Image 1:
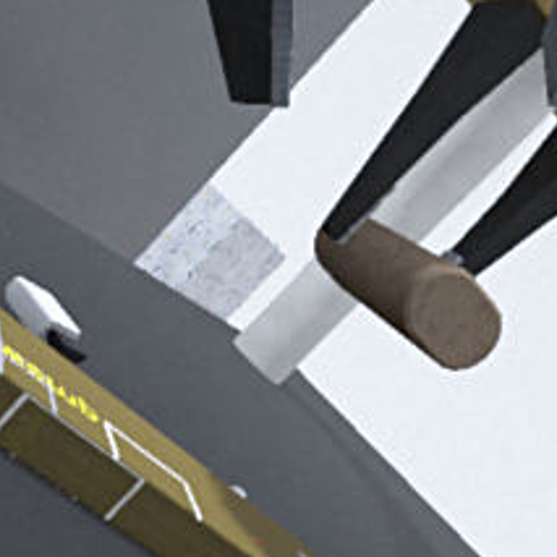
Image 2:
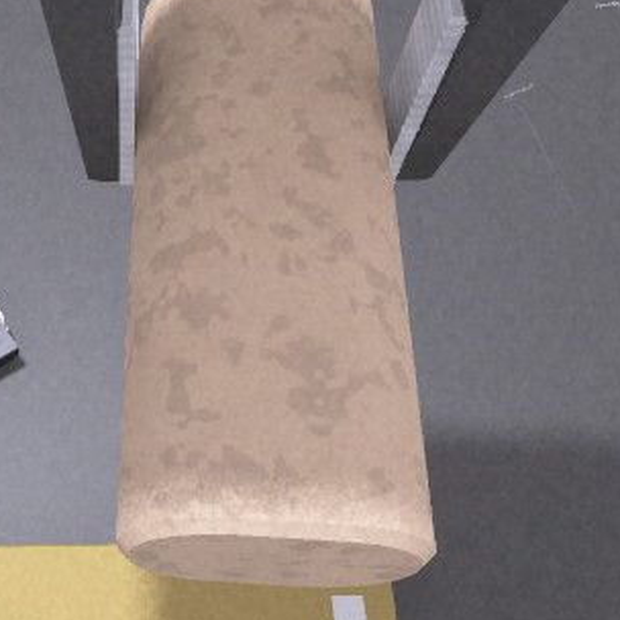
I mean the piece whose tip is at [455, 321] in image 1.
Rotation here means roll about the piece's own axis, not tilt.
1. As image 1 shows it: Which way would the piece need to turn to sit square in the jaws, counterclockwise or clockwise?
counterclockwise
